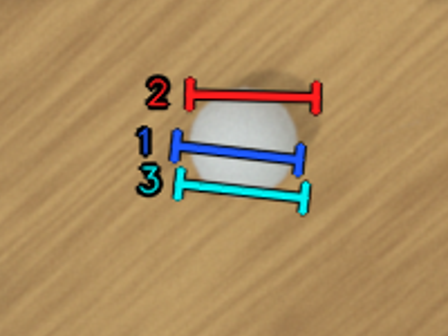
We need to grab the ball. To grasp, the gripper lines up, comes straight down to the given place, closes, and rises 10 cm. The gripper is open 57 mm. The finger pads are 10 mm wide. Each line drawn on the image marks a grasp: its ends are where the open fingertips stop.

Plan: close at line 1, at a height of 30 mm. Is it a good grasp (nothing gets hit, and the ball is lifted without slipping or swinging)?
Yes
